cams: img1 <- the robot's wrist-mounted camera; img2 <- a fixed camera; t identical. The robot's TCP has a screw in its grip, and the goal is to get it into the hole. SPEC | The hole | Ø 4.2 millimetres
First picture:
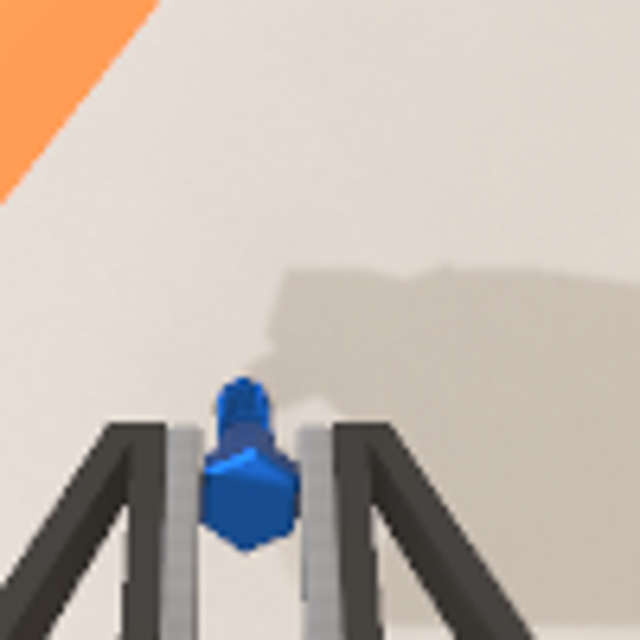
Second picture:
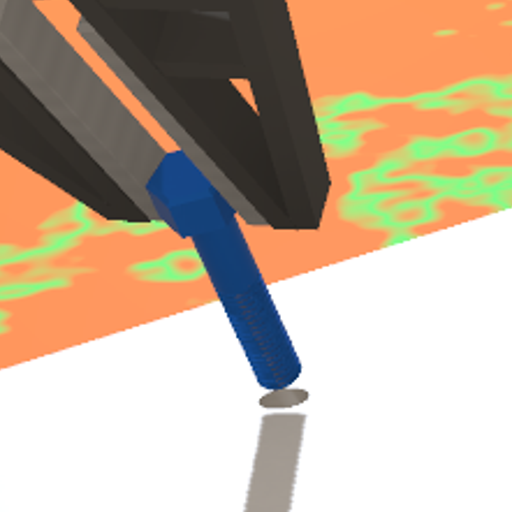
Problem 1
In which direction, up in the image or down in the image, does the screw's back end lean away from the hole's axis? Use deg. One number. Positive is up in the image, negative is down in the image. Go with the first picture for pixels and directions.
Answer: -25
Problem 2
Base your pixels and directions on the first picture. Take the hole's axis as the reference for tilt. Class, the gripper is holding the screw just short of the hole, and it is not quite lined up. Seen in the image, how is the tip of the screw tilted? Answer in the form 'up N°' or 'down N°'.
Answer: up 25°
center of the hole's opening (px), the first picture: (243, 407)
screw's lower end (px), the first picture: (243, 403)
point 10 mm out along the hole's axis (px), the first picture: (243, 385)
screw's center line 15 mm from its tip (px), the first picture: (247, 462)
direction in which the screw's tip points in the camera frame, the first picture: [-0.01, -0.16, 0.99]
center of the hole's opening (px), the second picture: (283, 398)
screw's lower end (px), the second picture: (279, 373)
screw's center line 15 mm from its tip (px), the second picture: (223, 250)
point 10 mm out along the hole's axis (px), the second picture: (266, 287)
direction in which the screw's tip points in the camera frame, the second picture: [0.18, 0.69, 0.70]
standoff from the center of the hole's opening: 2.3 mm
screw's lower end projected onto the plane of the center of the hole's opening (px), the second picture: (283, 398)
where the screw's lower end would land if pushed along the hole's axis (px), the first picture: (243, 408)
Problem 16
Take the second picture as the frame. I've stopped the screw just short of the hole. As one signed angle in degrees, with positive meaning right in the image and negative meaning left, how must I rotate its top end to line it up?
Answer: 11°
